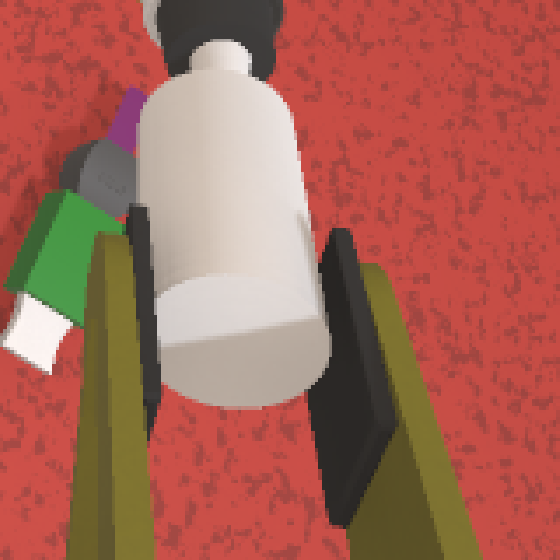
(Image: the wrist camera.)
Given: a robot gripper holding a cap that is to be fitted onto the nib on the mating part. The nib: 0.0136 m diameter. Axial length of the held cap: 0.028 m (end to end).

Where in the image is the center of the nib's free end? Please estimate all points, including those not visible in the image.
(225, 93)
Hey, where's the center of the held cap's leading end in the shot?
(215, 128)
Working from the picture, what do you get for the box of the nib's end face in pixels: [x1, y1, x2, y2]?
[206, 80, 244, 106]
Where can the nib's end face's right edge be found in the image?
(244, 91)
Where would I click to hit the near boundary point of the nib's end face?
(223, 80)
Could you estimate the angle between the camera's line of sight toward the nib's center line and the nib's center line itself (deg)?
46°
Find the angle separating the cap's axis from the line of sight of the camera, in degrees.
39°
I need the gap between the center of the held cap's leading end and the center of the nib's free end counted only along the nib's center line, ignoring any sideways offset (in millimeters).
6.4 mm
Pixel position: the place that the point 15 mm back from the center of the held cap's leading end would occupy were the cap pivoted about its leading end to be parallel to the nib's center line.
(231, 246)
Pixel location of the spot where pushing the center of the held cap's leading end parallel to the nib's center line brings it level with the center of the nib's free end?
(209, 84)
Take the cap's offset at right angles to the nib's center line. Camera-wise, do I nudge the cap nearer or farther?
farther
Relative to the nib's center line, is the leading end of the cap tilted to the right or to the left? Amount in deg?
Right, 2°
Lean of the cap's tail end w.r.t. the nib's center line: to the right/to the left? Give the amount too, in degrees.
Left, 2°
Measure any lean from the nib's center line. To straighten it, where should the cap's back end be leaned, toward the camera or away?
It should be leaned away from the camera.
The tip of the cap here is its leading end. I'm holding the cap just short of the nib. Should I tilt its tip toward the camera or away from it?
Toward the camera.
